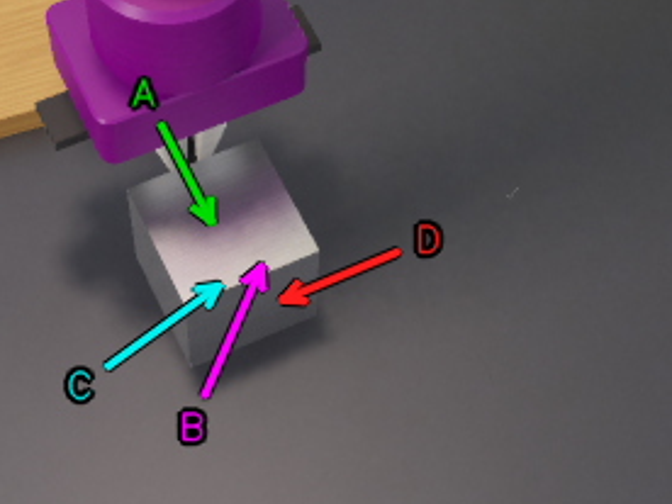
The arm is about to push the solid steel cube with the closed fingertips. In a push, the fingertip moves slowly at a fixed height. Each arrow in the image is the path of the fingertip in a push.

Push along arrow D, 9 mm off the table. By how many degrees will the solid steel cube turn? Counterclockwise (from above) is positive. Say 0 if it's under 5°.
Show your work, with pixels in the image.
The push goes from [396, 252] to [283, 299].
In the image, it goes mostly left.
The center of mass is at [224, 253]. Projected to the push's height, it's at [225, 275].
The push's line passes below the center of mass.
Pushing left, below the center of mass, turns it clockwise.
Answer: -22
